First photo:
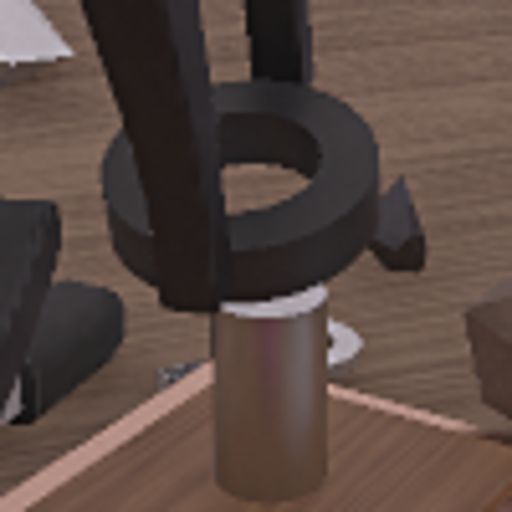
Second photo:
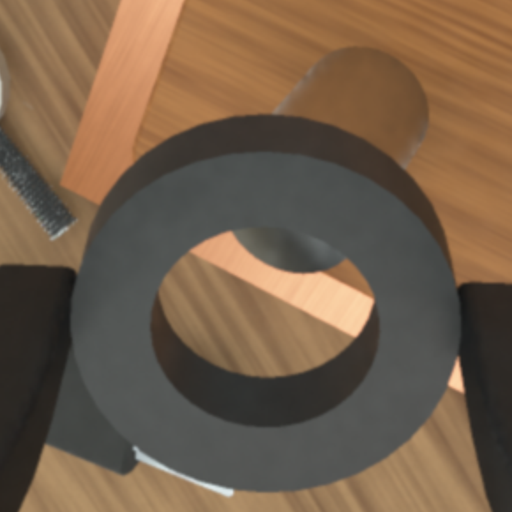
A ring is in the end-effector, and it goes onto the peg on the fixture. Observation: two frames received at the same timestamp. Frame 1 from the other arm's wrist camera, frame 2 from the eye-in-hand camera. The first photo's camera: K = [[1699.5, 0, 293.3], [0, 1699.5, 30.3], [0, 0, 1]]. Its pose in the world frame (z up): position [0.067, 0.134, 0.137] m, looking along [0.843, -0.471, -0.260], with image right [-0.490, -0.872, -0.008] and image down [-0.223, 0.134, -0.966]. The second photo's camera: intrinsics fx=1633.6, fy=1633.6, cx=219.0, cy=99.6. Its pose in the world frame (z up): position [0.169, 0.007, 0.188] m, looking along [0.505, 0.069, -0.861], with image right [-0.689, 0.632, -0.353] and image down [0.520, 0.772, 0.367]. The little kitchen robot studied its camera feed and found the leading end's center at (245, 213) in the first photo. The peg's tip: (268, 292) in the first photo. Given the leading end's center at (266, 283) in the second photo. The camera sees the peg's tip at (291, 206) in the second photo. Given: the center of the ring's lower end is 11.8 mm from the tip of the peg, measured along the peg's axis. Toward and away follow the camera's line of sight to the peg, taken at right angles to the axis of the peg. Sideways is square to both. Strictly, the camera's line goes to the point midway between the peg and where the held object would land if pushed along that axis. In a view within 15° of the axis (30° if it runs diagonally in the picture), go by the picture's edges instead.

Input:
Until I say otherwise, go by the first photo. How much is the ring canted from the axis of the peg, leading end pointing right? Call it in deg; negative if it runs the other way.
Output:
4

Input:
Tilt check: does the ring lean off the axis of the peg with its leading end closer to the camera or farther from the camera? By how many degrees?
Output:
18° farther

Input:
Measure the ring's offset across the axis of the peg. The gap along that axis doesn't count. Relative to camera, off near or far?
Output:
Near

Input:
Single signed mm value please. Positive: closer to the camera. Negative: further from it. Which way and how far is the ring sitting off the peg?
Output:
1
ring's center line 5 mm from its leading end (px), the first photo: (242, 184)
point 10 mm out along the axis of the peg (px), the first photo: (267, 223)
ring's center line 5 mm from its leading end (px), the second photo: (265, 308)
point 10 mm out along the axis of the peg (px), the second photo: (259, 248)
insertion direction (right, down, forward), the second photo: [0.35, -0.37, 0.86]
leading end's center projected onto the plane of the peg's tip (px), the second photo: (303, 231)
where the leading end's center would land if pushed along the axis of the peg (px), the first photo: (246, 295)

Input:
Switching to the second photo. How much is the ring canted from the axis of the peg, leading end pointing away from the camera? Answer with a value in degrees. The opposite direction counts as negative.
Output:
10

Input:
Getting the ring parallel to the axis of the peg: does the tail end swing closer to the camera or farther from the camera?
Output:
farther

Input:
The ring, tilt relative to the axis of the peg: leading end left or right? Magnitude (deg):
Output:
15° left

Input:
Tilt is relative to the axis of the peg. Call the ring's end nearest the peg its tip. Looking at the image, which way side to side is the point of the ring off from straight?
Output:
Left
